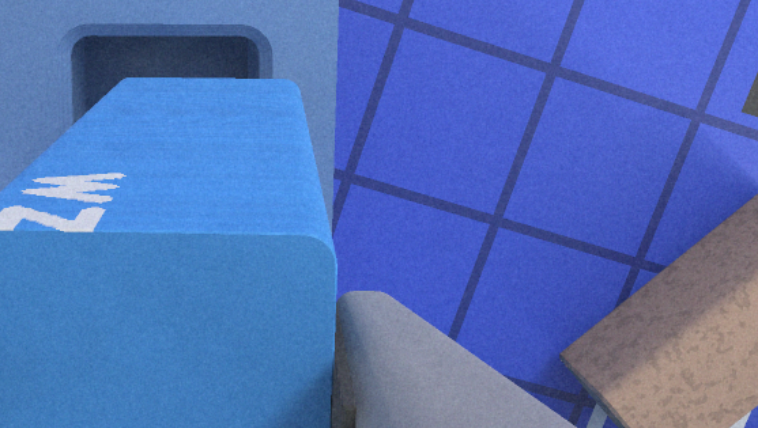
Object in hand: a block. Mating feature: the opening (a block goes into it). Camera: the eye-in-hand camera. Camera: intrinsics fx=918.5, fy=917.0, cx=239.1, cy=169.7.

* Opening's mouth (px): (166, 130)
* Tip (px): (207, 168)
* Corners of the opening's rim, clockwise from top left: (68, 36), (260, 36), (258, 220), (74, 222)
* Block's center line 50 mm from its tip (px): (178, 277)

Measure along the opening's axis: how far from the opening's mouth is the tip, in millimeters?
Can't tell exactly from nearly end-on: roughly 3 to 19 mm. A look from the side would settle it.
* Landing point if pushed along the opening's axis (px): (206, 161)
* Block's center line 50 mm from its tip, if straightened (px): (226, 265)

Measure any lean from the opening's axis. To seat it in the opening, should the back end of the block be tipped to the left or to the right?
right

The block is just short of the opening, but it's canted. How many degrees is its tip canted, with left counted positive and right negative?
-6°

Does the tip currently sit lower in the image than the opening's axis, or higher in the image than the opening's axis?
Lower

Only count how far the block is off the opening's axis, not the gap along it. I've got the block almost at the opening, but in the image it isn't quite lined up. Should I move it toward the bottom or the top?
top

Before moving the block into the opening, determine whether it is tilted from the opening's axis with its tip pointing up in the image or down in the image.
Up

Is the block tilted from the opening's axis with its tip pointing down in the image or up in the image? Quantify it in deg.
Up, 2°
